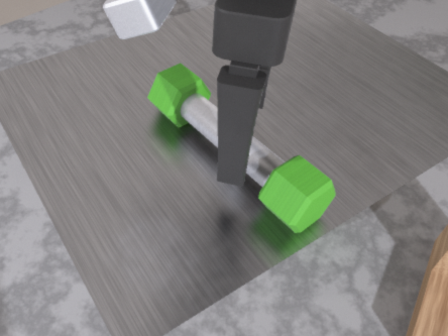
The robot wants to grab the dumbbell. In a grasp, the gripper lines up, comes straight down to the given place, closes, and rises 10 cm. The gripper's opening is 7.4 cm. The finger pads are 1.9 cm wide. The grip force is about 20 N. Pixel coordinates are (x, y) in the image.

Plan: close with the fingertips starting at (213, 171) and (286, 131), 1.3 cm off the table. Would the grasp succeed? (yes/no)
yes
